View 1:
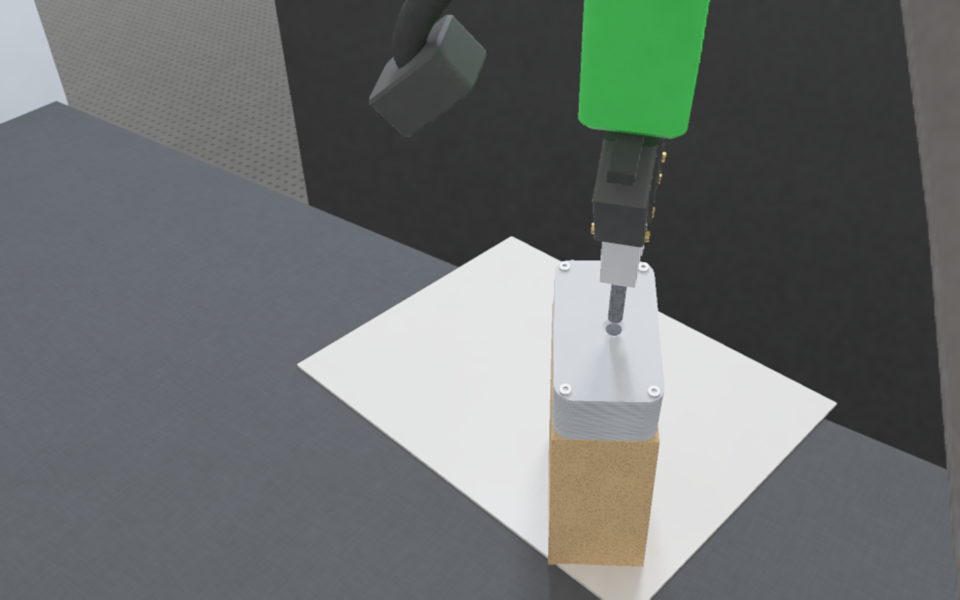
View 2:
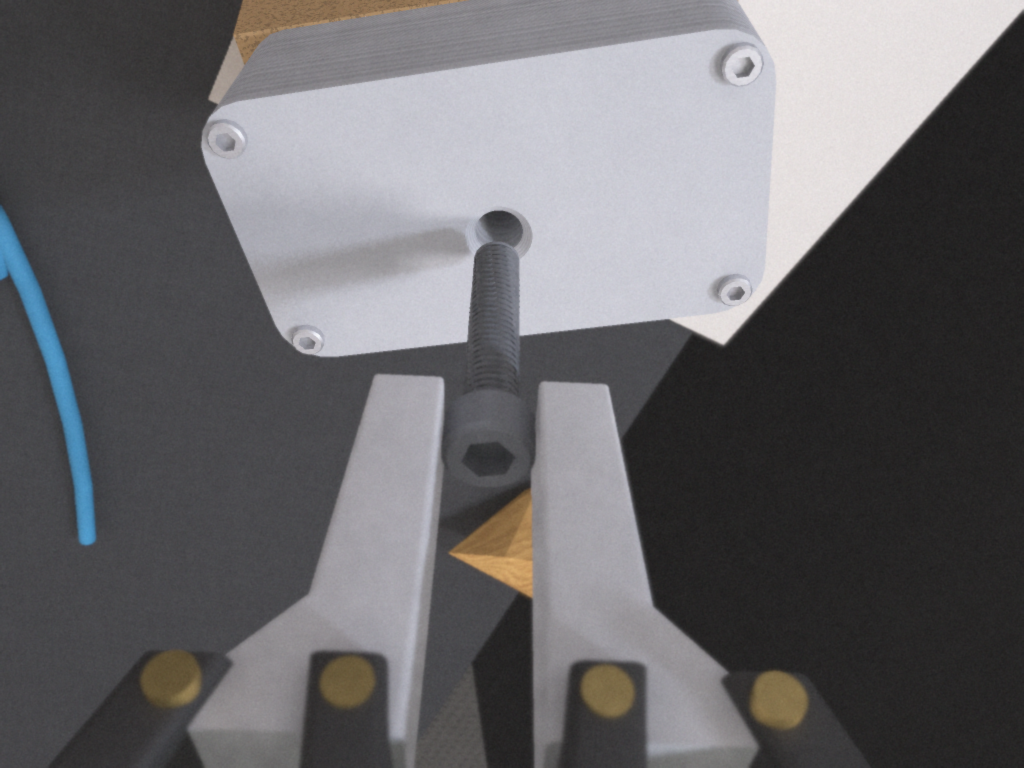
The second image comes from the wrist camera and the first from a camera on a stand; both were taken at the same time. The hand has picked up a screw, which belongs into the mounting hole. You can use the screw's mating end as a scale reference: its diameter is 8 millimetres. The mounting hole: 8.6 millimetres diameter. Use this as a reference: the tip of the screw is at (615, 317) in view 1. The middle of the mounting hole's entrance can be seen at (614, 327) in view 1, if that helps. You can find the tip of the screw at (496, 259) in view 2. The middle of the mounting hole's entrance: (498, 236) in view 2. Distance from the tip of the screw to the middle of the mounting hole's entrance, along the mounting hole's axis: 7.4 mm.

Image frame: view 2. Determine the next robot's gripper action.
It's lined up and straight, so push it straight in.
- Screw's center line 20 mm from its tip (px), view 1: (618, 290)
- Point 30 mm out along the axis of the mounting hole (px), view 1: (618, 286)
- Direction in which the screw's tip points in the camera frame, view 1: [0.03, 0.67, 0.74]
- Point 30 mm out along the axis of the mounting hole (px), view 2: (494, 342)
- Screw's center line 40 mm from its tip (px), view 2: (489, 425)
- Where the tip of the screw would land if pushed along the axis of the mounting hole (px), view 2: (497, 236)
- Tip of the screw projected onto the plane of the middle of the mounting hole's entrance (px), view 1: (614, 327)
